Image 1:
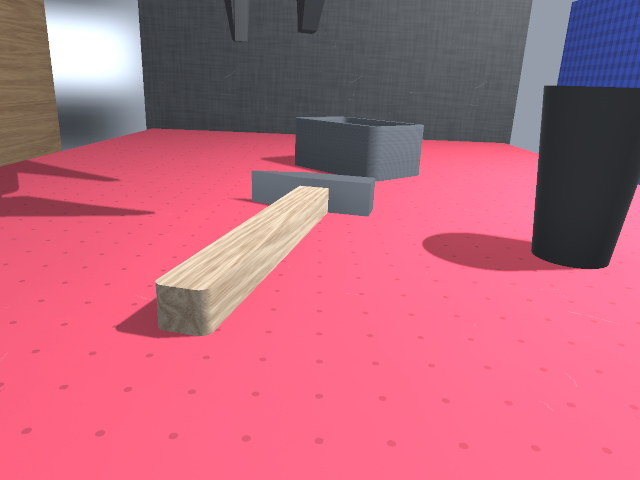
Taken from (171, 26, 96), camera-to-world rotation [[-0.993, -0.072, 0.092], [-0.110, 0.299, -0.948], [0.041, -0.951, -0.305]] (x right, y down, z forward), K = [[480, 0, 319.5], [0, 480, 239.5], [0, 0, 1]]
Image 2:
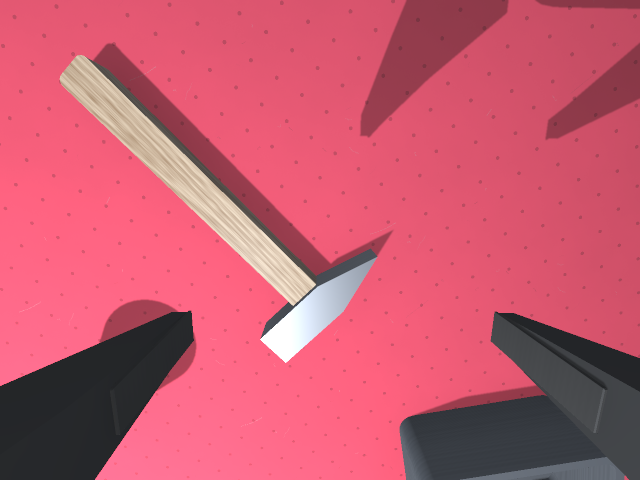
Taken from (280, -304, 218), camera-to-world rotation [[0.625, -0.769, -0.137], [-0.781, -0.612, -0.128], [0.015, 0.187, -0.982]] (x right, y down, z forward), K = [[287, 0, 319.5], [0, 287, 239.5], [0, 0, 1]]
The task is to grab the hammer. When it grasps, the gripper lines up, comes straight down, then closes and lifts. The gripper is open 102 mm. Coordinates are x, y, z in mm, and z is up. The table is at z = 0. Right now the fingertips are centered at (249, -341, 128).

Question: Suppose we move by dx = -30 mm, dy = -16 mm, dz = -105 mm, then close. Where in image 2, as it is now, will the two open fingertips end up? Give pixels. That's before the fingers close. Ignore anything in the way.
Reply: (249, 298) and (390, 298)

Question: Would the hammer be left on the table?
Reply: No
